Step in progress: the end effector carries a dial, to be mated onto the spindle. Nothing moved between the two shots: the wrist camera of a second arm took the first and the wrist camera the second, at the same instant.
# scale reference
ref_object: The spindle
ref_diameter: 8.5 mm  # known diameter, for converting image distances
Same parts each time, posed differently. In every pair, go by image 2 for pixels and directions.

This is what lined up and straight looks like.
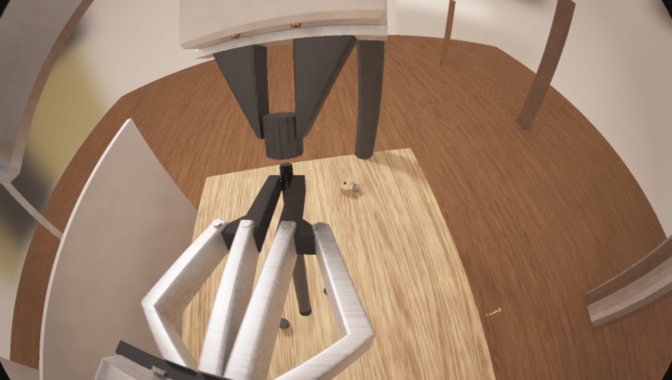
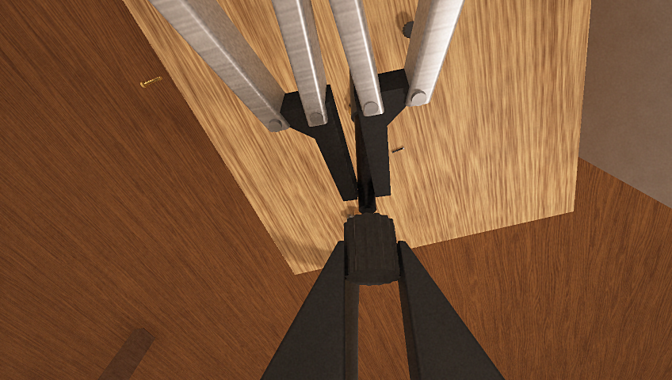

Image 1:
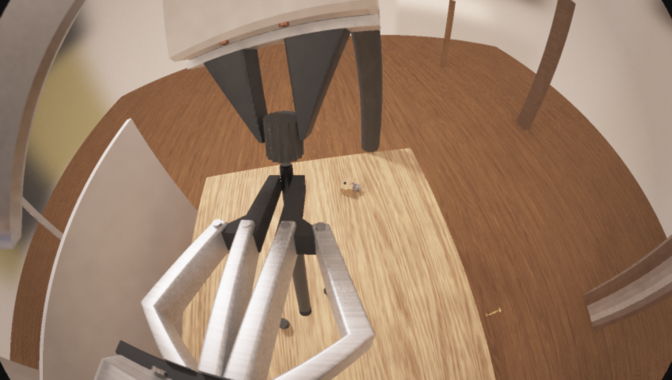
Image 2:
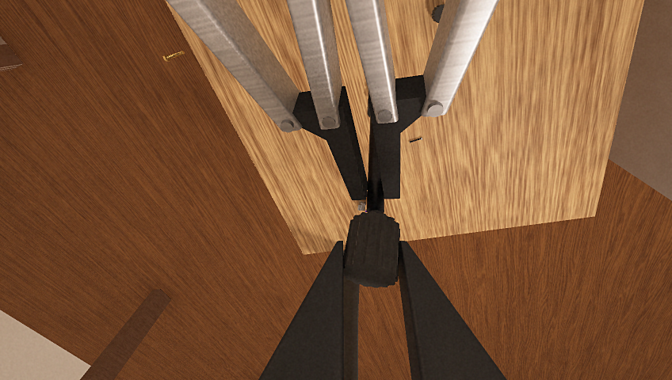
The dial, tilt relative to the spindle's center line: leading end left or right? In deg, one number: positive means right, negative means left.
5

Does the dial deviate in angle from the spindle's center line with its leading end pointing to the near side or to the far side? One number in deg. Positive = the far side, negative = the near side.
9

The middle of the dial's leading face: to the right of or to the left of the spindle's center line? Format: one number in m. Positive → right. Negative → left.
-0.0001
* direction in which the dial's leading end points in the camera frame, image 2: [0.19, -0.75, 0.64]

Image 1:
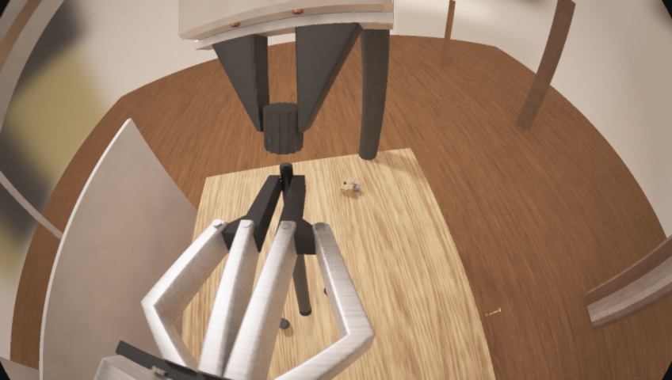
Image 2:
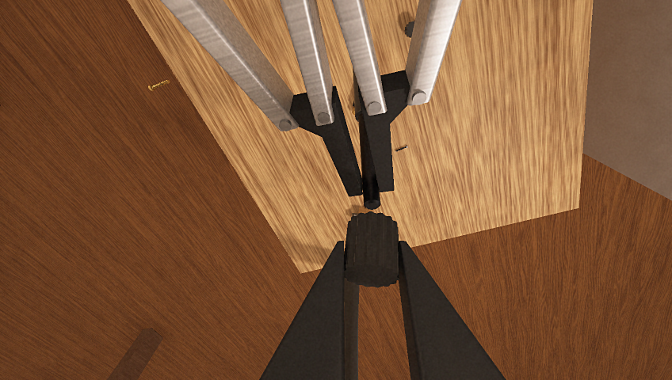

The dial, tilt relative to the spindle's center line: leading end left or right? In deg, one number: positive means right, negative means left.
6

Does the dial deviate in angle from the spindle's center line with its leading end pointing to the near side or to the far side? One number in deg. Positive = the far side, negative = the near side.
6

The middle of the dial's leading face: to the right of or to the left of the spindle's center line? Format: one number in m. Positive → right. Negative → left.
-0.0007
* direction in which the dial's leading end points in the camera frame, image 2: [0.12, -0.75, 0.64]

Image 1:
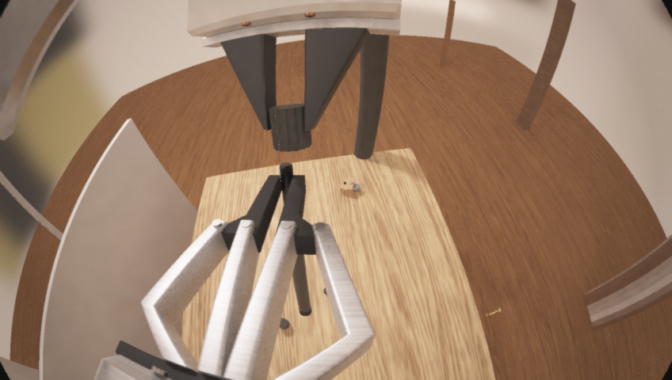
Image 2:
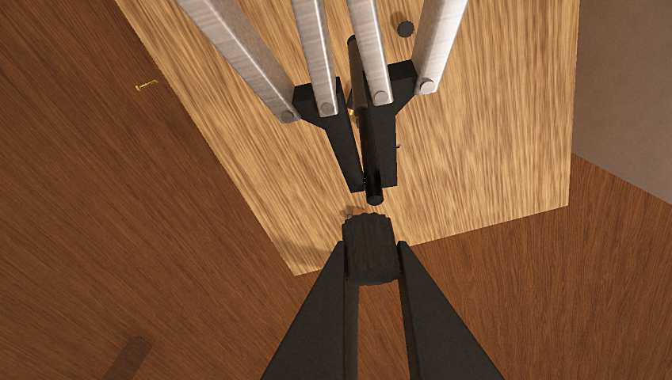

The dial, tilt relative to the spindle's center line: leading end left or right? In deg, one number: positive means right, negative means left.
-2

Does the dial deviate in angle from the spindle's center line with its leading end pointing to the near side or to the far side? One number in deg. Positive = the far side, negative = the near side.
0

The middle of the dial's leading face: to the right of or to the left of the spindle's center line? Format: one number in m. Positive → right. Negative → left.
-0.0053
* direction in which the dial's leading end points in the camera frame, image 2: [-0.06, -0.80, 0.59]

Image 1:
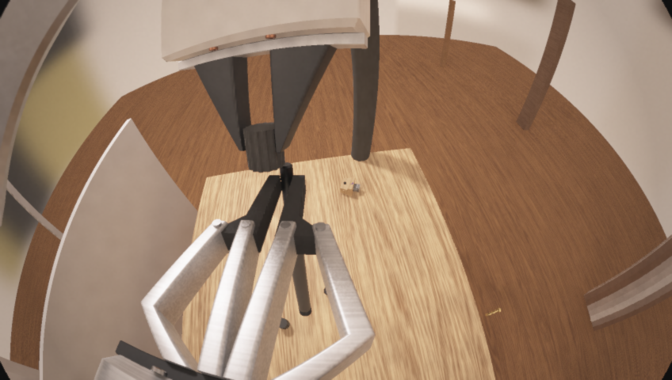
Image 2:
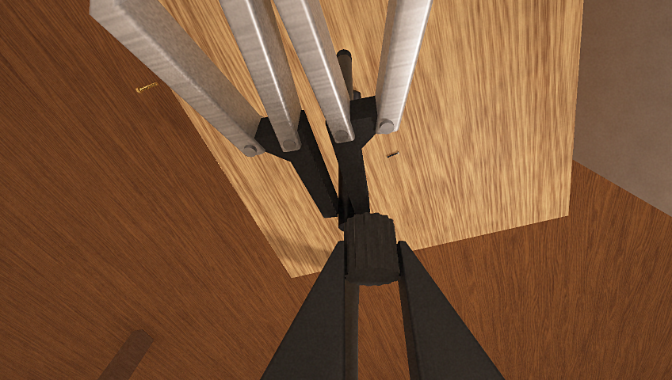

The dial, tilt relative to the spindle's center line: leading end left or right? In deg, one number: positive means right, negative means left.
0

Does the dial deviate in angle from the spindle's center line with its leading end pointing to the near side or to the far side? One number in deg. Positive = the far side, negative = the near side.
1

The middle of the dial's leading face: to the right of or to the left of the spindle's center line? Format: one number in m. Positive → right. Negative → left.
0.0101
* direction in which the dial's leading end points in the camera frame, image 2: [0.01, -0.80, 0.60]

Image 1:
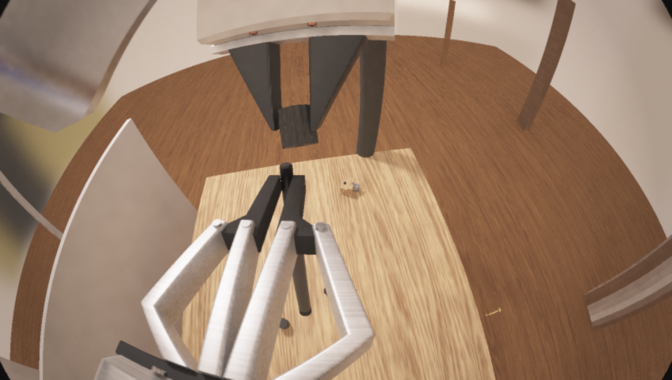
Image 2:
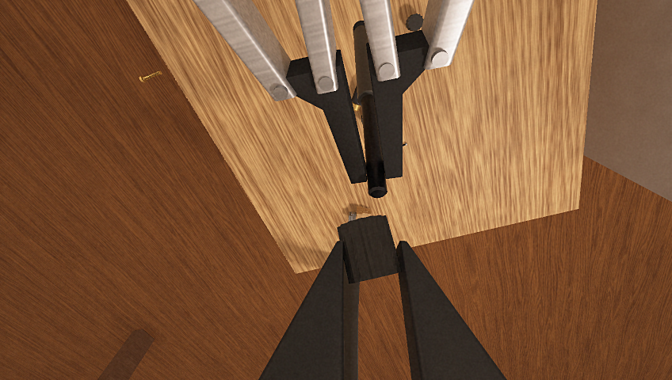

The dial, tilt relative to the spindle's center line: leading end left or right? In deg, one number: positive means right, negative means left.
-10

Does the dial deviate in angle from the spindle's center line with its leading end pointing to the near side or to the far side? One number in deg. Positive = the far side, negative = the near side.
-18

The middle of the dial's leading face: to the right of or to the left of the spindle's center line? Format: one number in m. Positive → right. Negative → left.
-0.0080
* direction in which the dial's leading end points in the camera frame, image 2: [-0.21, -0.92, 0.32]
